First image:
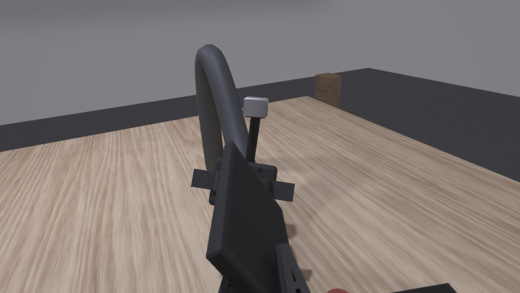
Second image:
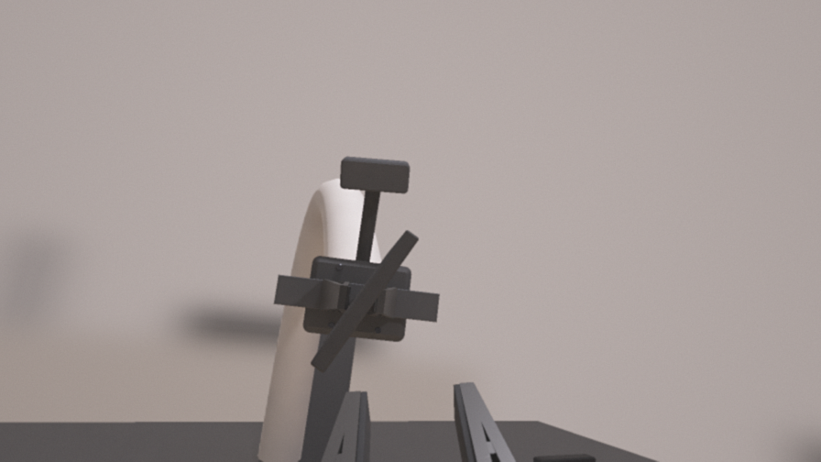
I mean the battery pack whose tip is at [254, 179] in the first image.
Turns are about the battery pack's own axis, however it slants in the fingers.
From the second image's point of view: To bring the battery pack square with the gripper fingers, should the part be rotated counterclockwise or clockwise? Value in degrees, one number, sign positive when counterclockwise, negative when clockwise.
29

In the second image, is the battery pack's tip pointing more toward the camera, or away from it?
toward
